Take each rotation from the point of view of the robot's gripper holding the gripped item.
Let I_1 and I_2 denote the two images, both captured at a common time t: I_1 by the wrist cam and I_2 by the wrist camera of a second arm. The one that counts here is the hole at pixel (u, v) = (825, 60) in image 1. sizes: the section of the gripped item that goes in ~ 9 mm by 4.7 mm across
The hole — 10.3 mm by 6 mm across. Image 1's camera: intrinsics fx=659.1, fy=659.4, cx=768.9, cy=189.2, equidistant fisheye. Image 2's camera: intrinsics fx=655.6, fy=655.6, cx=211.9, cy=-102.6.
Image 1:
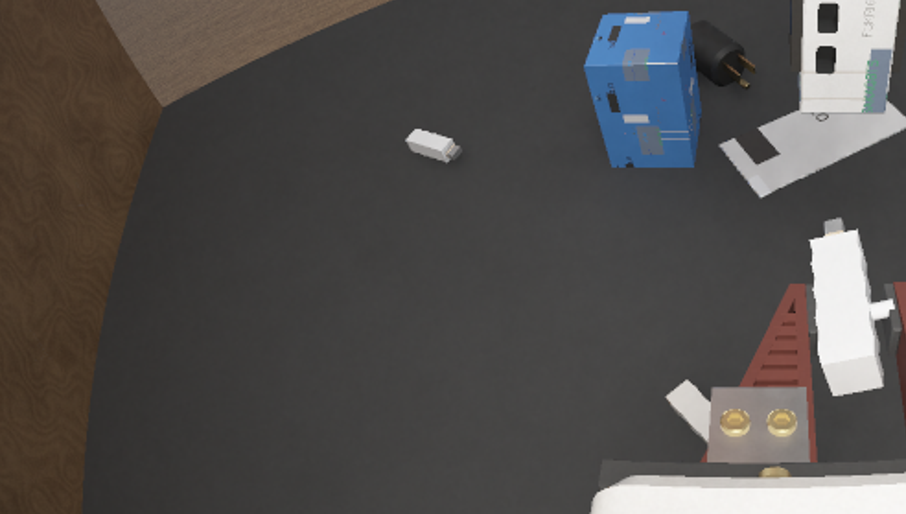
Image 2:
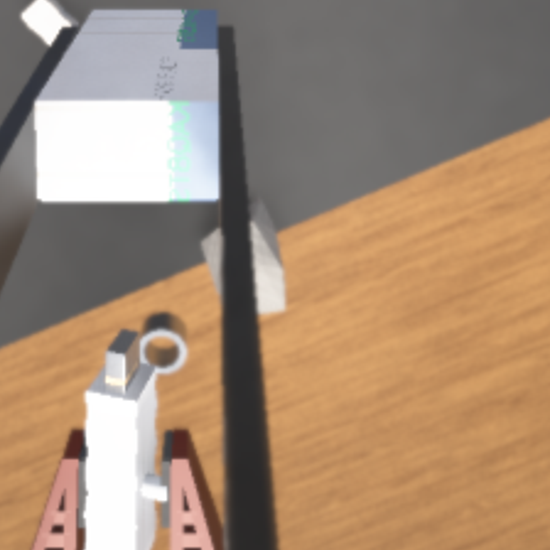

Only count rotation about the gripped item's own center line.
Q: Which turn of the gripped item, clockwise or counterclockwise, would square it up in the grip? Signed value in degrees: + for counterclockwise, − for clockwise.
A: -16

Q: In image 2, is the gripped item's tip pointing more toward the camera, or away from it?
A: Toward
